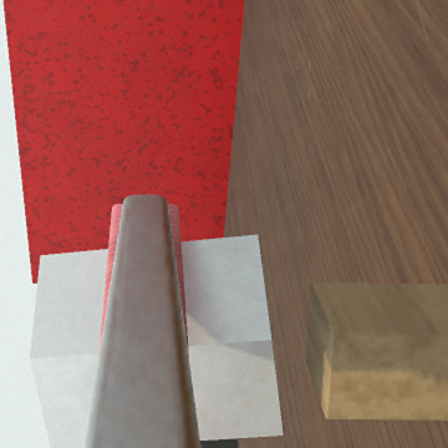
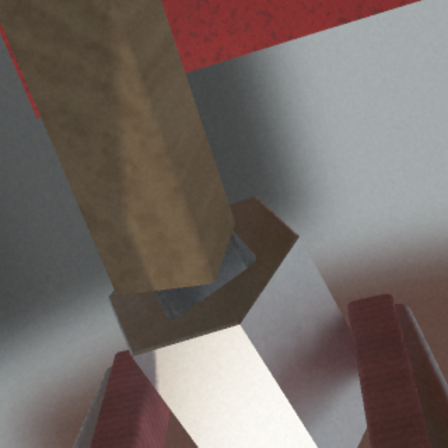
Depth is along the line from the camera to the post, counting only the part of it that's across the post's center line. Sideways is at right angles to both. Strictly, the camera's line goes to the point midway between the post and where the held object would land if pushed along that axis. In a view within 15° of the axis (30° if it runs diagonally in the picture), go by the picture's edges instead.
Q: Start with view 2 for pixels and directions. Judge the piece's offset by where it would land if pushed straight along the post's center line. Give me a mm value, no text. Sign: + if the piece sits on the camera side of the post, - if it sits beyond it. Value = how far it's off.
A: -4.5

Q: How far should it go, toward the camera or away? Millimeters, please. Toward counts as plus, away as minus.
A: +4.5 mm

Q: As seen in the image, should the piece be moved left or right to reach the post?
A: Left

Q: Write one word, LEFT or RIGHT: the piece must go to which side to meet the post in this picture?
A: LEFT

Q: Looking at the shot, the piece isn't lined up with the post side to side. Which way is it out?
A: Right

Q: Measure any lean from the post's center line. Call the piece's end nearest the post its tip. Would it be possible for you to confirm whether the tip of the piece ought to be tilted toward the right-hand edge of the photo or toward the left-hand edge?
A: It ought to be tilted toward the right-hand edge.
